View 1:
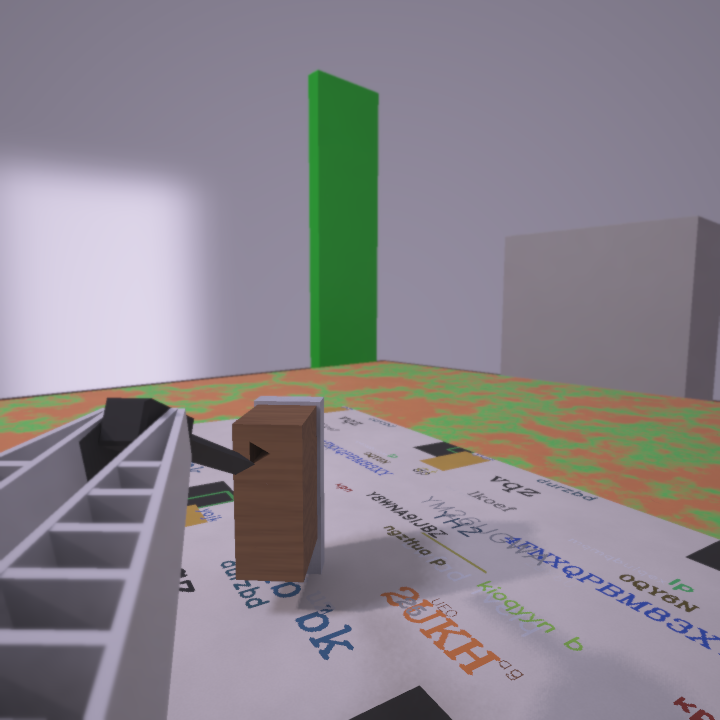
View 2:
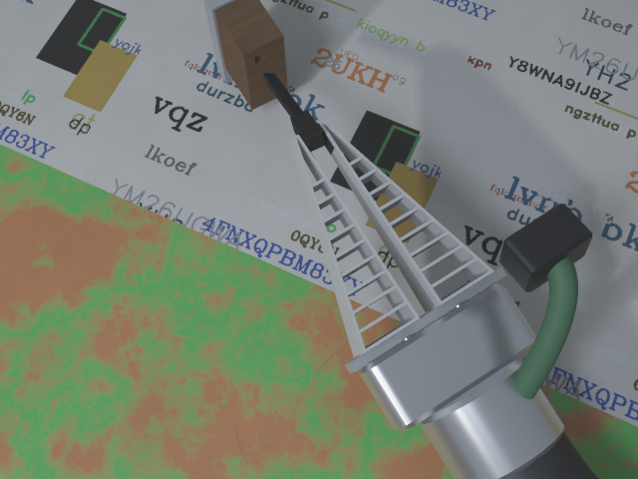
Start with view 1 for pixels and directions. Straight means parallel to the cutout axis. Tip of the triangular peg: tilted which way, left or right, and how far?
4.2° to the right
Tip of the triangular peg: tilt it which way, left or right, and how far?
4.2° to the left
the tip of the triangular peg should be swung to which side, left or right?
left
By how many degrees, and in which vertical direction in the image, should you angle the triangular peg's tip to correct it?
24.7° up
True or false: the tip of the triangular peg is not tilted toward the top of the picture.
True
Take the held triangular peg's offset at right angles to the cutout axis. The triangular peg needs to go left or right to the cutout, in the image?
Right
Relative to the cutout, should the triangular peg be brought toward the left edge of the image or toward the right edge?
It should be brought toward the right edge.
